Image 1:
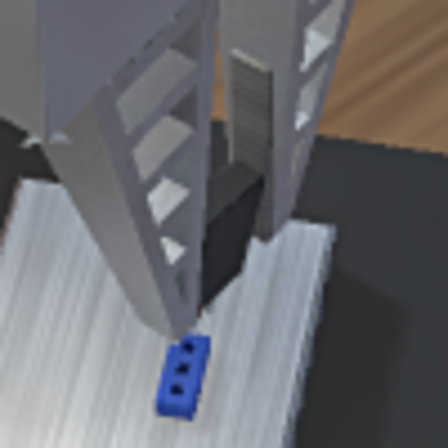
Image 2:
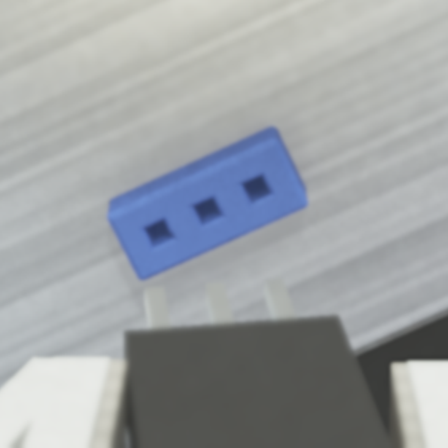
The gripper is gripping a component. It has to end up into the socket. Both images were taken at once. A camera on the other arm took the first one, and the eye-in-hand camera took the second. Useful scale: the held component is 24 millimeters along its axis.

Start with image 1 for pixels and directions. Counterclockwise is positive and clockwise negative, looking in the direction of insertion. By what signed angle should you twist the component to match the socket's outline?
+25°
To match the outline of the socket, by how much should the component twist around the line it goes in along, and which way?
Anticlockwise, 25°.
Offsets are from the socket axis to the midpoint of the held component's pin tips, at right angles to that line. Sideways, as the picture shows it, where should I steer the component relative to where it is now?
Further left
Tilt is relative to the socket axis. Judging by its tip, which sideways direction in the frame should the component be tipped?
Right
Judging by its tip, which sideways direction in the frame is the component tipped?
Left
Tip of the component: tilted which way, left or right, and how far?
7° to the left
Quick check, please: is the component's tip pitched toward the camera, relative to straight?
Yes
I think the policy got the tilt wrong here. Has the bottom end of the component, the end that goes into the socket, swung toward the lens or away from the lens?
toward
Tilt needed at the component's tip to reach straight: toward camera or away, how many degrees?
Away, 4°
